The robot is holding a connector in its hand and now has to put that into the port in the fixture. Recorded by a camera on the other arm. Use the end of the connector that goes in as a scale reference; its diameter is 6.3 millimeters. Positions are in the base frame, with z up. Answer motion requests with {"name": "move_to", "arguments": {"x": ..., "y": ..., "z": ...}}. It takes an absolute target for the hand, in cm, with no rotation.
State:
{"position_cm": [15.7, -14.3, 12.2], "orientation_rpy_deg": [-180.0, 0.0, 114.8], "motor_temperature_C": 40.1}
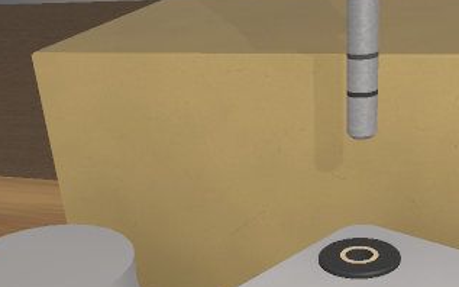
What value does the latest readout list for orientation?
[-180.0, 0.0, 114.8]
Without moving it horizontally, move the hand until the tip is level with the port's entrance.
{"name": "move_to", "arguments": {"x": 15.7, "y": -14.3, "z": 9.3}}
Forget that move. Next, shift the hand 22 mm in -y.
{"name": "move_to", "arguments": {"x": 15.7, "y": -16.5, "z": 12.2}}
